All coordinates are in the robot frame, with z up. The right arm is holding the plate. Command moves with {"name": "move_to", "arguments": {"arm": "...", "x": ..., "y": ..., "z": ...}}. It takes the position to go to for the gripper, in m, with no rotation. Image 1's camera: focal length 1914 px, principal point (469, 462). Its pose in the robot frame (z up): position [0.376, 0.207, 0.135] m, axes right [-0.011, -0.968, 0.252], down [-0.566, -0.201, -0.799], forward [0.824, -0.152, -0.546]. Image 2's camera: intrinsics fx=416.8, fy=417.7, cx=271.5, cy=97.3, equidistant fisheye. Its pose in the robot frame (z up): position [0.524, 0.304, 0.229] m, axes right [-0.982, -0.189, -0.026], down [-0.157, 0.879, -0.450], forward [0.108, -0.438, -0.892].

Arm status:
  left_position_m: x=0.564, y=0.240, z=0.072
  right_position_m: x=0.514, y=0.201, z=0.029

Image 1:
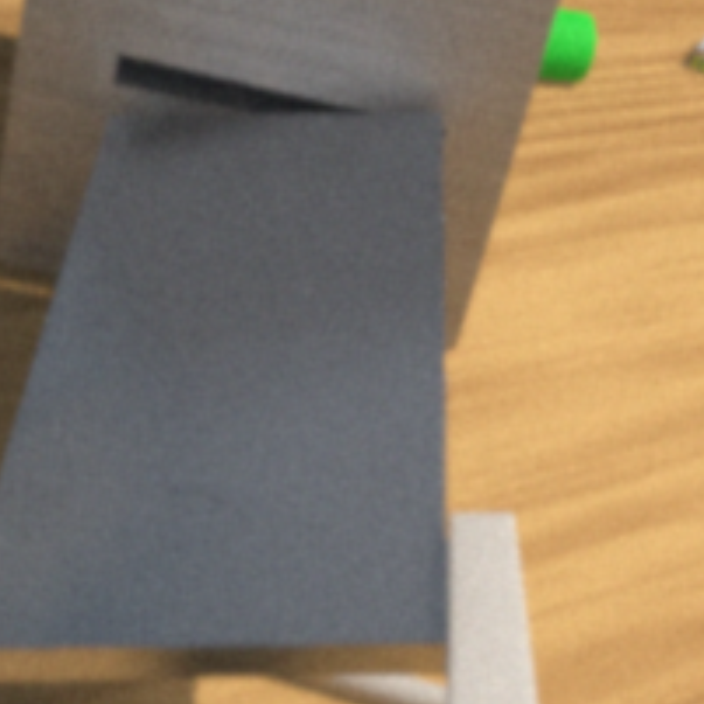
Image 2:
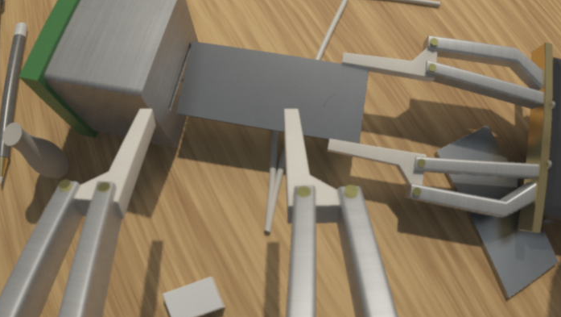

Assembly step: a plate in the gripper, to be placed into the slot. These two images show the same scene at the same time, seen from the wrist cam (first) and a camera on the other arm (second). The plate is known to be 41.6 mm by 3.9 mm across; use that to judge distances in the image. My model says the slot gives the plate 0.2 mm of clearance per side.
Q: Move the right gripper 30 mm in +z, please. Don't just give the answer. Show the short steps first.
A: Now at x=0.514, y=0.201, z=0.029
Move by x=0.000, y=0.000, z=0.030
x: 0.514 + 0.000 = 0.514
y: 0.201 + 0.000 = 0.201
z: 0.029 + 0.030 = 0.059
Answer: {"name": "move_to", "arguments": {"arm": "right", "x": 0.514, "y": 0.201, "z": 0.059}}
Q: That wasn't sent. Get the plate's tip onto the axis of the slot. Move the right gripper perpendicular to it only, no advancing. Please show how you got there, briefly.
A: Now at x=0.514, y=0.201, z=0.029
Move by x=0.000, y=0.000, z=0.002
x: 0.514 + 0.000 = 0.514
y: 0.201 + 0.000 = 0.201
z: 0.029 + 0.002 = 0.031
Answer: {"name": "move_to", "arguments": {"arm": "right", "x": 0.514, "y": 0.201, "z": 0.031}}
